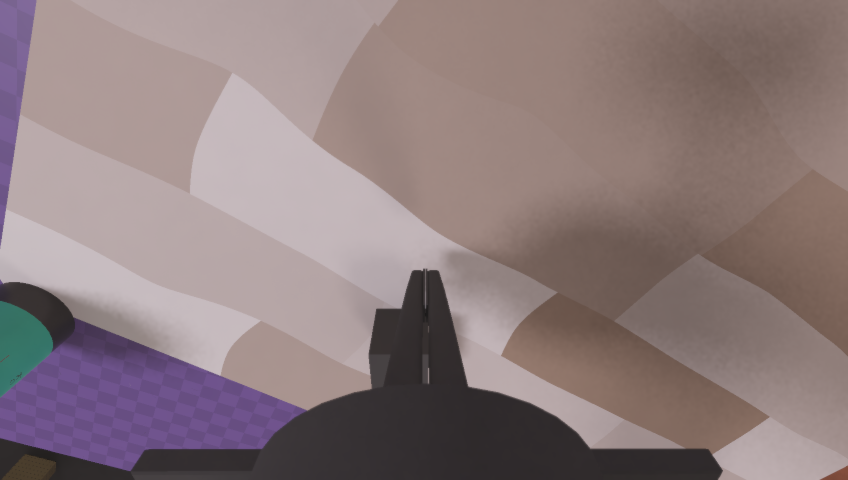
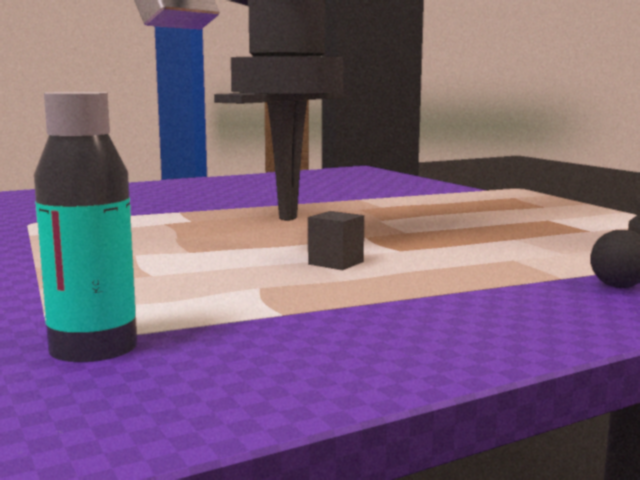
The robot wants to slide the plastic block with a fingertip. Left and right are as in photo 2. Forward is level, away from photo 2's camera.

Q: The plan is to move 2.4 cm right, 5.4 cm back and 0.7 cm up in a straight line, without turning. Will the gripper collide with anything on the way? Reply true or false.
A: true
